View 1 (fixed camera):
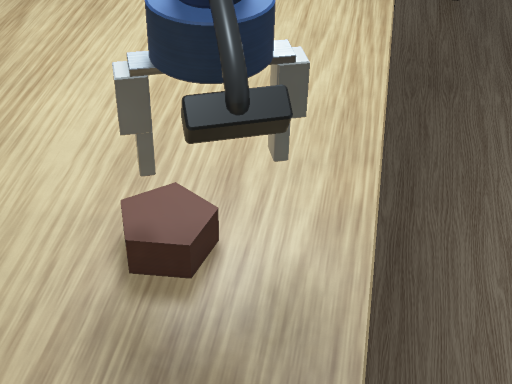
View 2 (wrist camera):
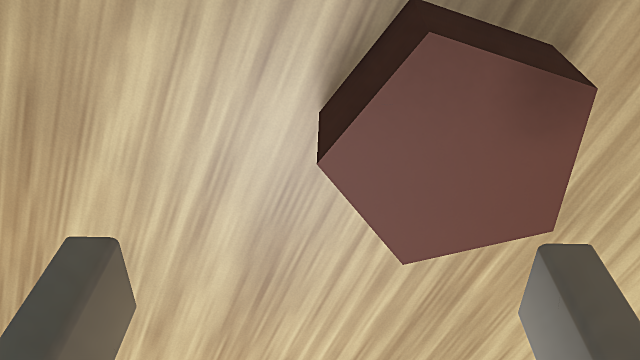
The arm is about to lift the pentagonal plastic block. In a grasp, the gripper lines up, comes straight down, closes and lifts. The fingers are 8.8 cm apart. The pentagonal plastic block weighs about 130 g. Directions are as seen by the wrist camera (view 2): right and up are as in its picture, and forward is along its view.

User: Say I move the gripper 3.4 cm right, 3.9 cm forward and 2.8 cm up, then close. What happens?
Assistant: It's held firmly, and lifts cleanly.

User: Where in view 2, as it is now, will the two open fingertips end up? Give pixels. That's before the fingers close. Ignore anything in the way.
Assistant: [291, 156] and [588, 160]
